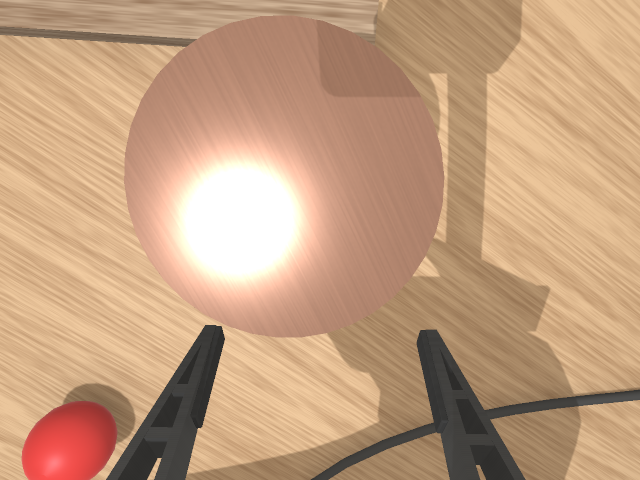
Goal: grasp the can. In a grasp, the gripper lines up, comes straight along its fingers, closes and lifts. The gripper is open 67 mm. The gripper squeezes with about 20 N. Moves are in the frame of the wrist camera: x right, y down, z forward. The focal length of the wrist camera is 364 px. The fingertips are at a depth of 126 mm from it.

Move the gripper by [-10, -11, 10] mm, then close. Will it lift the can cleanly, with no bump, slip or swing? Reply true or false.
false
